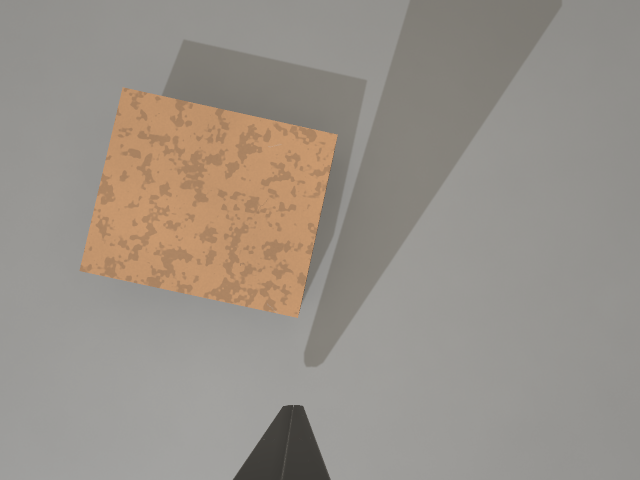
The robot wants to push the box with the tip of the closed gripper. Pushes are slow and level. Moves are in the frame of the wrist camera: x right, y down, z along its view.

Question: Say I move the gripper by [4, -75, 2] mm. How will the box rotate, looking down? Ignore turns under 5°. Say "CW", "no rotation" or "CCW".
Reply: CCW

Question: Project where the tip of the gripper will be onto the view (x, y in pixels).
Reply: [302, 222]

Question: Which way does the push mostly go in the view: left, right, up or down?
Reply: up
